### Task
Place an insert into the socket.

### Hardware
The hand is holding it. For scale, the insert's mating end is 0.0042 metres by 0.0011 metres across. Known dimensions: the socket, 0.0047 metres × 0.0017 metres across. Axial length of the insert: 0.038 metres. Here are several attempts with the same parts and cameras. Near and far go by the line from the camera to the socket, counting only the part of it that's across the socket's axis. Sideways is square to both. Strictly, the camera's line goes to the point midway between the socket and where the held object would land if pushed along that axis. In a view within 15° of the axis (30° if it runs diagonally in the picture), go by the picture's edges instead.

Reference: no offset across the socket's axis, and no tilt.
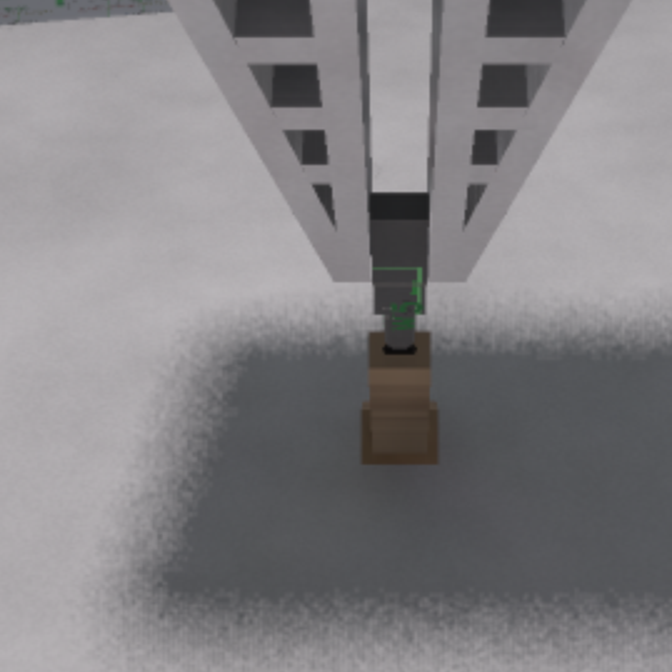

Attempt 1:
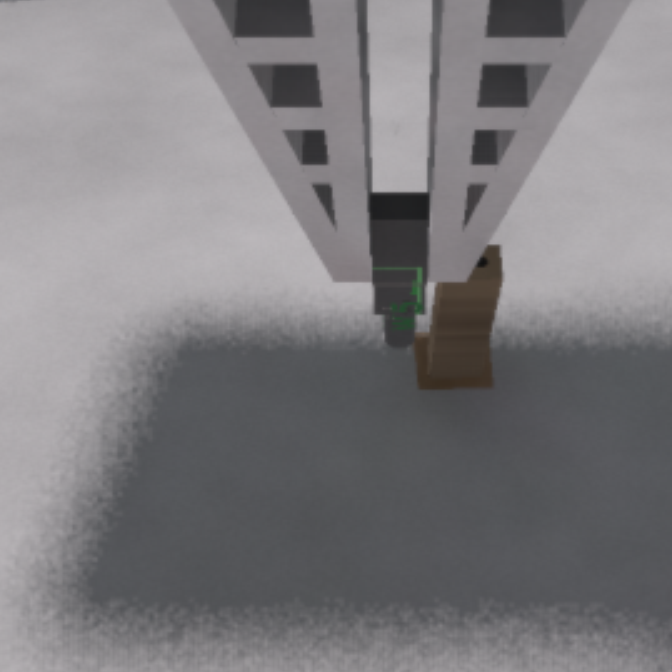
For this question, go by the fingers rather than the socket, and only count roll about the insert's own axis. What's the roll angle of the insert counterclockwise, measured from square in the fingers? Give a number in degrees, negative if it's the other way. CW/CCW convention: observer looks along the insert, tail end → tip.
0
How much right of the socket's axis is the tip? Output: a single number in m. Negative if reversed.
-0.008
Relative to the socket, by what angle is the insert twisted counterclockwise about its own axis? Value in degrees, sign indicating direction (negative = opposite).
-2
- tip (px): (399,347)
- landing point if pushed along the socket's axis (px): (399,348)
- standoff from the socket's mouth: 0.000 m

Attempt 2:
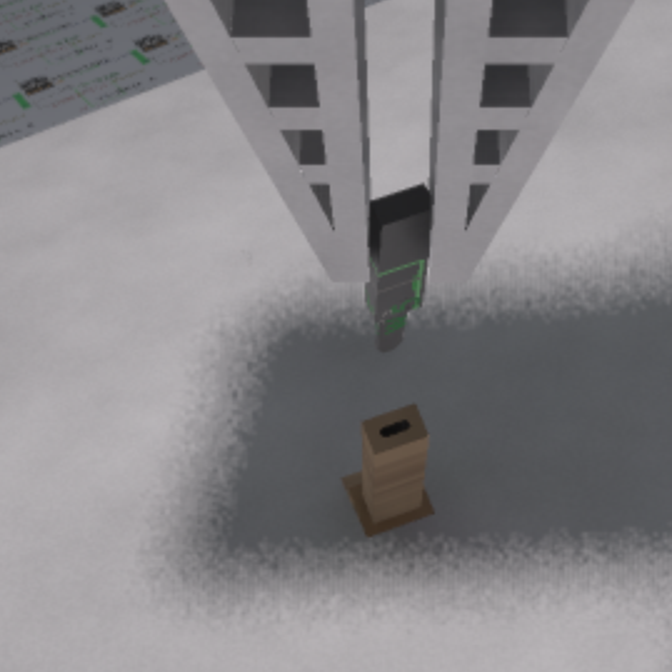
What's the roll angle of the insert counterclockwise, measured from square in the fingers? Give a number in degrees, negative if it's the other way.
23
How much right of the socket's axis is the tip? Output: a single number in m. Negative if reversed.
-0.001
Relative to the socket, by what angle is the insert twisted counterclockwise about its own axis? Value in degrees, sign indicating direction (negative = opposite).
2
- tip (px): (388,349)
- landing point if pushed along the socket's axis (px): (386,401)
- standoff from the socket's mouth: 0.019 m

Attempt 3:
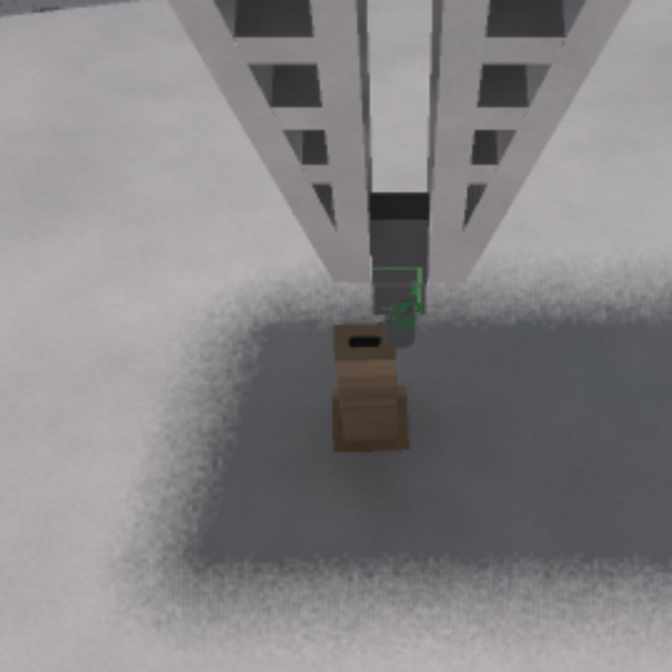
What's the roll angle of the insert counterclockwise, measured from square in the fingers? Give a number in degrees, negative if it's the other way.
0
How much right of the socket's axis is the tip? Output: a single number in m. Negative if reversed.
0.005
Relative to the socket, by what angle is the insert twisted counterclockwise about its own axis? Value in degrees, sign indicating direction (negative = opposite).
-2
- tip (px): (399,347)
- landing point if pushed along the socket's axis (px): (399,356)
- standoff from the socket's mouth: 0.003 m

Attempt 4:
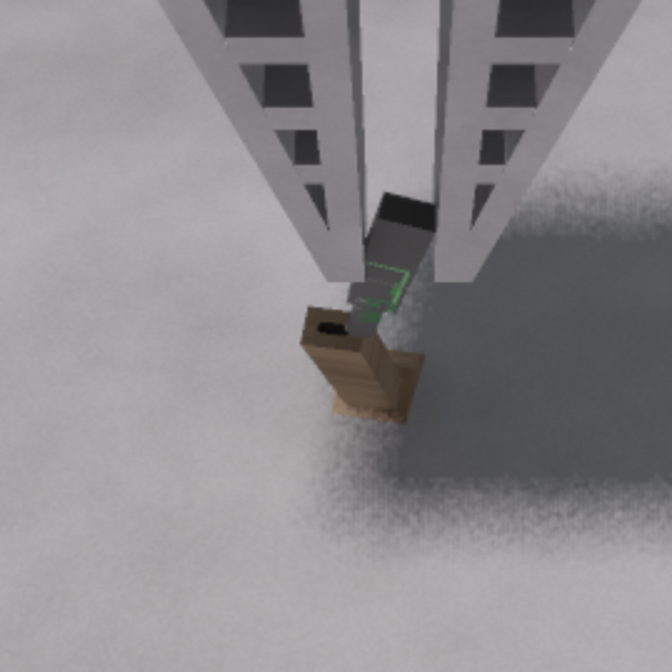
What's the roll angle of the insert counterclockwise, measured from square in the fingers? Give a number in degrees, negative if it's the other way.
-10
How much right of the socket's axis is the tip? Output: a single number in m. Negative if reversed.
0.002
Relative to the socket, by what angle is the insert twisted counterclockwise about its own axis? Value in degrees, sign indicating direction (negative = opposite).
0
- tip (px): (356,336)
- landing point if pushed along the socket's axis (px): (357,337)
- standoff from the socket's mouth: 0.000 m

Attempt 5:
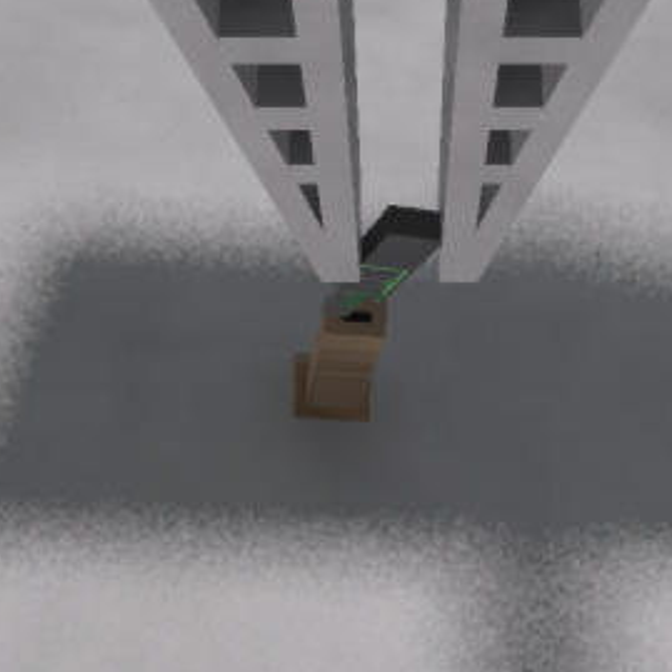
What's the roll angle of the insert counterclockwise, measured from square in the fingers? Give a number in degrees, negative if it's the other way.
-1
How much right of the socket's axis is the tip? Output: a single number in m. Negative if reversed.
-0.003
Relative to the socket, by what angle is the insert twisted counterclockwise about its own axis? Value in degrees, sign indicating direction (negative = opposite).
1
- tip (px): (331,315)
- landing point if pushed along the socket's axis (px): (329,320)
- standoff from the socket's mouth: 0.002 m

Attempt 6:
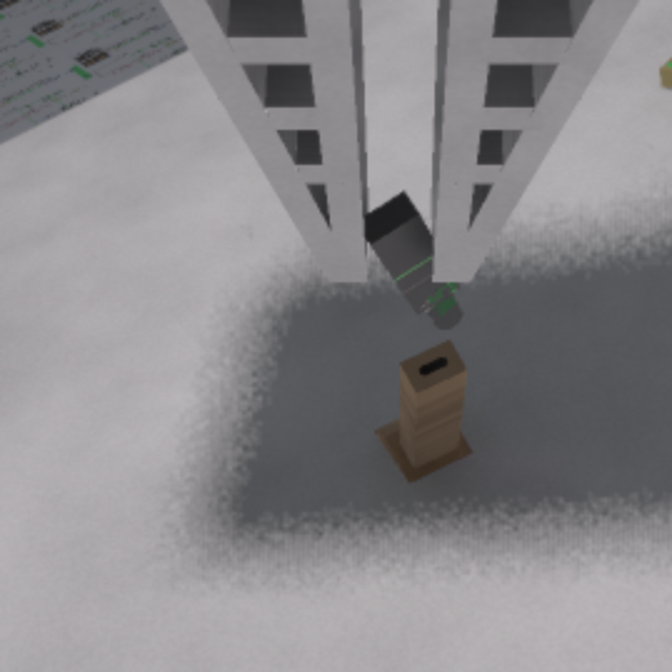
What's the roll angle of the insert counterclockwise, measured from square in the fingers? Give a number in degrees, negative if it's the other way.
30
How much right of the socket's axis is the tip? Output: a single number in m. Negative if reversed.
0.002
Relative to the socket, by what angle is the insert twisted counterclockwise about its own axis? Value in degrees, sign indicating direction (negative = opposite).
3
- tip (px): (453,325)
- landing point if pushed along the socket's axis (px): (448,374)
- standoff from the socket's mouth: 0.017 m

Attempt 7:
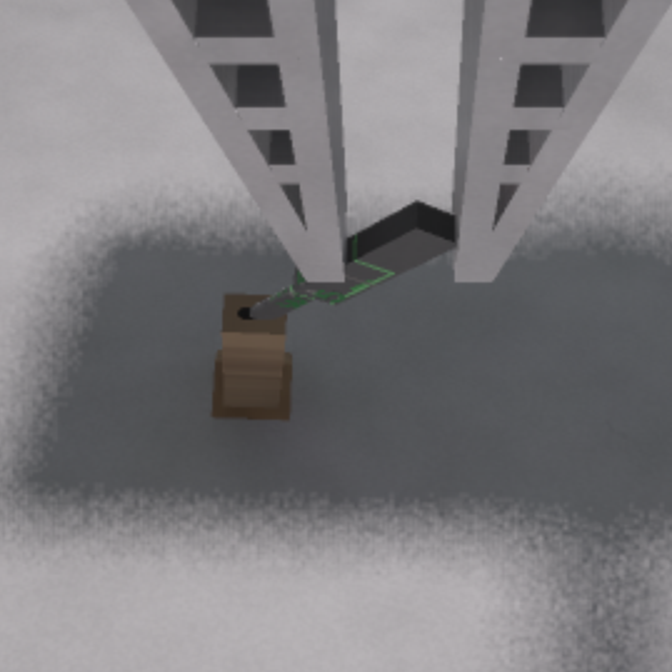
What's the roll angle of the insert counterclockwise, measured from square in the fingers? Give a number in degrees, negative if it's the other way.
-2
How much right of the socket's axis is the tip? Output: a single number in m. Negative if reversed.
0.000
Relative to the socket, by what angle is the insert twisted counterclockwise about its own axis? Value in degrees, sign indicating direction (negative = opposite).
-2
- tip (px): (255,317)
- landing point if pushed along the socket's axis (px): (254,322)
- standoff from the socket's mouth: 0.002 m
